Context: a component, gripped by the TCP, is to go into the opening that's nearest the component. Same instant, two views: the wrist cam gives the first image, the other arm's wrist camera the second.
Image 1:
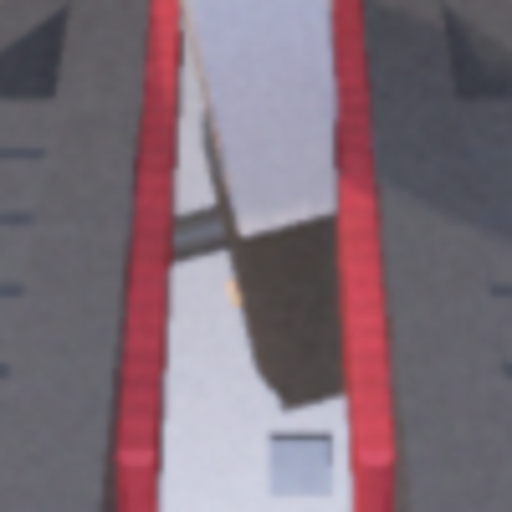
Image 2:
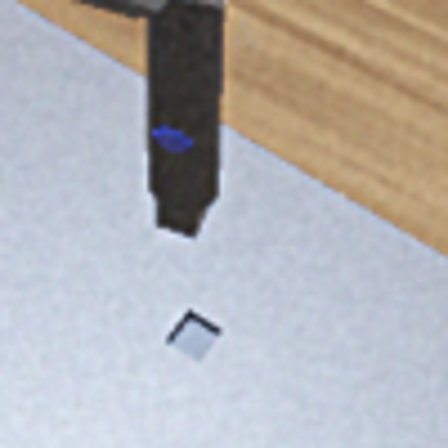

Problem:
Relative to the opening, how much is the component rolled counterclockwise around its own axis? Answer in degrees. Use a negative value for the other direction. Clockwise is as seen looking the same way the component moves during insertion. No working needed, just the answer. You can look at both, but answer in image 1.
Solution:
15
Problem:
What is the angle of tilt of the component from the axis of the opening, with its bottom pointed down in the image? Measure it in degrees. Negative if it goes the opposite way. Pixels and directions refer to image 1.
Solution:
1
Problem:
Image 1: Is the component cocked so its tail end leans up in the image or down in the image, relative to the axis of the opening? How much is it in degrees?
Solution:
1° up
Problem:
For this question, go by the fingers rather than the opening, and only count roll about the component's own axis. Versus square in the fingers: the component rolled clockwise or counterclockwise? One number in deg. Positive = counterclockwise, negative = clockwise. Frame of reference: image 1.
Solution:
15
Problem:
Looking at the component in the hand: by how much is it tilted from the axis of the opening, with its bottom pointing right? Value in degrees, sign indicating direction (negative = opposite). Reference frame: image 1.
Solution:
4
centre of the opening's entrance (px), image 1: [300, 465]
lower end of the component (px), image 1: [306, 373]
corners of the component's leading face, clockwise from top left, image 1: [264, 350], [330, 331], [348, 396], [281, 415]
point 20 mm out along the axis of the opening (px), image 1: [306, 390]
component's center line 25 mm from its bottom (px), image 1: [283, 233]
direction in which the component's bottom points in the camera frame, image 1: [0.06, 0.43, 0.90]
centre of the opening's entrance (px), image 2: [194, 335]
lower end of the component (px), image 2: [183, 217]
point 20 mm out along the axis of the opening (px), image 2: [185, 241]
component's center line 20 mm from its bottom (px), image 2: [184, 97]
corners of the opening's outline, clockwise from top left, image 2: [189, 308], [224, 330], [199, 363], [164, 340]
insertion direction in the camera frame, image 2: [0.01, 0.55, 0.84]
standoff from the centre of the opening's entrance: 25 mm
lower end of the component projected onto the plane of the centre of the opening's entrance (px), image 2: [193, 334]
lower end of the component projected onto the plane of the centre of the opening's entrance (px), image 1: [299, 466]
